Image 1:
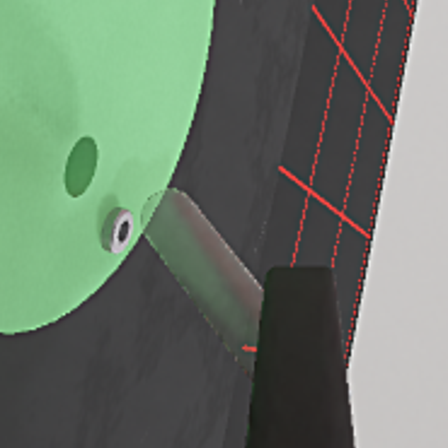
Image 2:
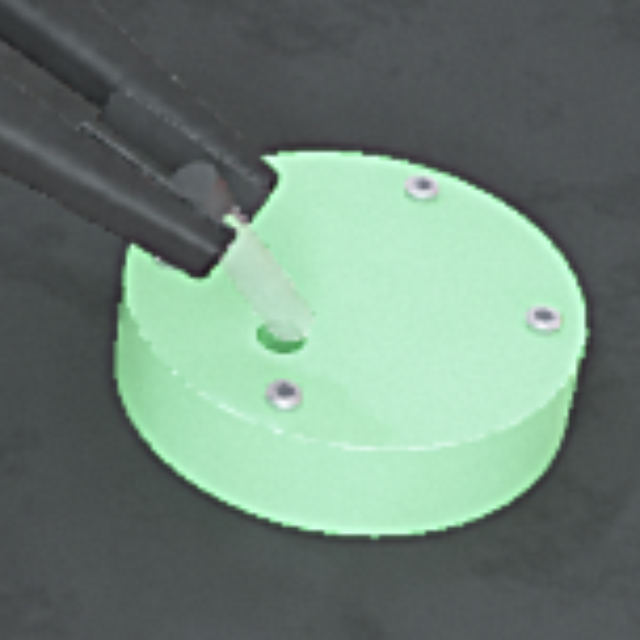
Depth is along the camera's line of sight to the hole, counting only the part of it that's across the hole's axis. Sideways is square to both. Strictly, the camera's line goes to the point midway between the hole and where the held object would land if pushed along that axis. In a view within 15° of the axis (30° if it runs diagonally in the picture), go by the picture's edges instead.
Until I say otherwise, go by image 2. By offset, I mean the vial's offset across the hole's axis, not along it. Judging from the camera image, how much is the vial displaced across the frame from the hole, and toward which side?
3.0 mm toward the right
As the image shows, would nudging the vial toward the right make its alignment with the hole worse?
Yes
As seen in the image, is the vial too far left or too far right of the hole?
Too far right
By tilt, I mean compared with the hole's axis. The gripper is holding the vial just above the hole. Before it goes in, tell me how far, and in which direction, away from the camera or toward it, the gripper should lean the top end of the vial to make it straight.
11 degrees, away from the camera
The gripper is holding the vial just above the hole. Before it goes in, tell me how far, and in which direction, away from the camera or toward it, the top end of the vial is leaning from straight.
11 degrees, toward the camera
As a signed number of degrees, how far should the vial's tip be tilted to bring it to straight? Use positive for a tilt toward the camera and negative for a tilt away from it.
+11°
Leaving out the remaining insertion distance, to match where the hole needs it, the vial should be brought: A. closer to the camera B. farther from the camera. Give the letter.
B
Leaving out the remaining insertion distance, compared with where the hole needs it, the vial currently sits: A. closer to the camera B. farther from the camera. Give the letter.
A
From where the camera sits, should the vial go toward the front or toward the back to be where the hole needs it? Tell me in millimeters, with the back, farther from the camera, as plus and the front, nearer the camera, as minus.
+8.0 mm
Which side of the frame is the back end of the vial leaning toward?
Left
